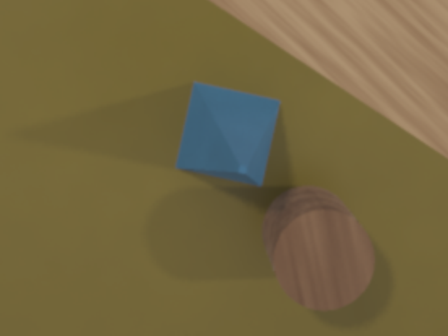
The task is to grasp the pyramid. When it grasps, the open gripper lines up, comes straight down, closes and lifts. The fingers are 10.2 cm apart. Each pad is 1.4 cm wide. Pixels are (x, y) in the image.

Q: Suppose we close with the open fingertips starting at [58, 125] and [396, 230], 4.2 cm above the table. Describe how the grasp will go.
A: It's held firmly, and lifts cleanly.
